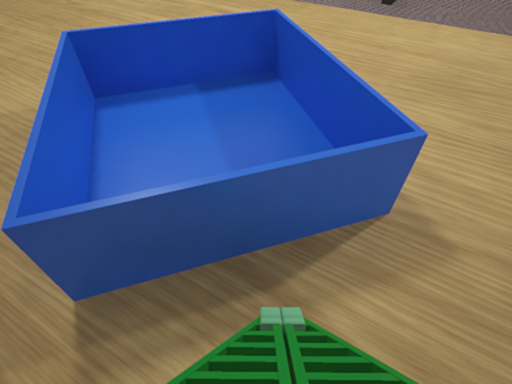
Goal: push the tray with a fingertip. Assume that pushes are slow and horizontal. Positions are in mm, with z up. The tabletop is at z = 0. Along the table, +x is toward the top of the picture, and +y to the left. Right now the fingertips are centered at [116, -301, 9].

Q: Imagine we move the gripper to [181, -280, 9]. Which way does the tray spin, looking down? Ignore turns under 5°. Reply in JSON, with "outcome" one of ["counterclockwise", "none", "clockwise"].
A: {"outcome": "none"}

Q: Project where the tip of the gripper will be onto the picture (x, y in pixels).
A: [238, 212]

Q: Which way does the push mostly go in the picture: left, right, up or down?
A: up

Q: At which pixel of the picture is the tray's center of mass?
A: [207, 123]

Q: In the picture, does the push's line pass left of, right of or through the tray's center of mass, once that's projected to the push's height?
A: Through it

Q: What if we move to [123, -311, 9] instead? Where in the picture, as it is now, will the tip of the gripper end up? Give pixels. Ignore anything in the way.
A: [300, 311]

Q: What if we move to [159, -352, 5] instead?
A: [368, 249]

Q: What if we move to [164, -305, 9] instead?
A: [281, 237]

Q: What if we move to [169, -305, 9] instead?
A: [281, 228]
